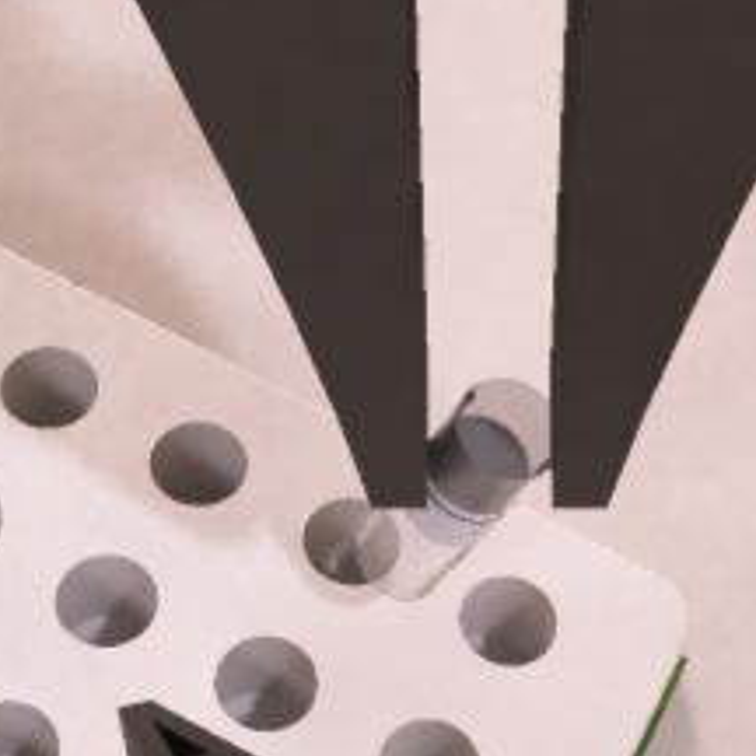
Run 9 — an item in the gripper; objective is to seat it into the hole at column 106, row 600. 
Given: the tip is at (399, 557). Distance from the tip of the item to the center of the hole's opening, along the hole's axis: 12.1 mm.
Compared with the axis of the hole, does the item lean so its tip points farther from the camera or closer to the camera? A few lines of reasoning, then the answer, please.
Tip at (399, 557)
30 mm back along its center line: (489, 452)
If it were straight, that would be at (433, 417)
The difference has a component of 26.3 px closer to the camera
At about 8.99 px/mm, that's 26.3 / 8.99 = 2.9 mm
Its tail end leans asin(2.9 / 30) = 6° that way, so its tip points farther from the camera
Answer: farther
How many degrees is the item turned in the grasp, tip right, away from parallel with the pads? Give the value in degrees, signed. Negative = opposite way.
-19
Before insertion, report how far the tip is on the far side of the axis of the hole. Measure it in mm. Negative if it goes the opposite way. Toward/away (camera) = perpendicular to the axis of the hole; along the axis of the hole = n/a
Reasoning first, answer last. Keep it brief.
Tip at (399, 557), hole at (106, 600)
Gap along the axis ≈ 12.1 mm
Pushed straight in, it lands at (388, 605)
Its miss has a component of 18.8 px farther from the camera
Scale that way ≈ 8.05 px/mm
Offset = 18.8 / 8.05 = 2.3 mm
Answer: 2.3
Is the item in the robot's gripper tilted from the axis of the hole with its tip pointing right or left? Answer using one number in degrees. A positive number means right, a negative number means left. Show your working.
Tip at (399, 557)
30 mm back along its center line: (489, 452)
If it were straight, that would be at (433, 417)
The difference has a component of 57.9 px right
At about 10.4 px/mm, that's 57.9 / 10.4 = 5.6 mm
Its tail end leans asin(5.6 / 30) = 11° that way, so its tip points left
Answer: -11
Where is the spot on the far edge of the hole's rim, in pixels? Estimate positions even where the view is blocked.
(113, 554)
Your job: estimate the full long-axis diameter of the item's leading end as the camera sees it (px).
86
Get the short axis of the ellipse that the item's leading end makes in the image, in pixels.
77
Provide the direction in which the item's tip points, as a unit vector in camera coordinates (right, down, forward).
[-0.32, 0.40, 0.86]
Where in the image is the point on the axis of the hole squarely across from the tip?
(104, 551)
